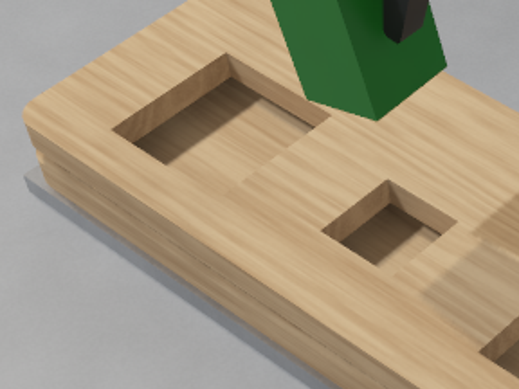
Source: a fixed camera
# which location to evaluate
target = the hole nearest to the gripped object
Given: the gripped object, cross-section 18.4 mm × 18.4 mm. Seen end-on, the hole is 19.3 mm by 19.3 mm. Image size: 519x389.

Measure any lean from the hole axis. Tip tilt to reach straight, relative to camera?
10° away from the camera.
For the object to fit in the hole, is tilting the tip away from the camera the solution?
Yes
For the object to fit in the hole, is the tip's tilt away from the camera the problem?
No
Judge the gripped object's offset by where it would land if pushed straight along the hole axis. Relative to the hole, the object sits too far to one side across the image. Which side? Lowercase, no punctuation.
right
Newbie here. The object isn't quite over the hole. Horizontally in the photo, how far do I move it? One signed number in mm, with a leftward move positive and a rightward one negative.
+0.7 mm
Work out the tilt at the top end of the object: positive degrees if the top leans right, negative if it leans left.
-10°
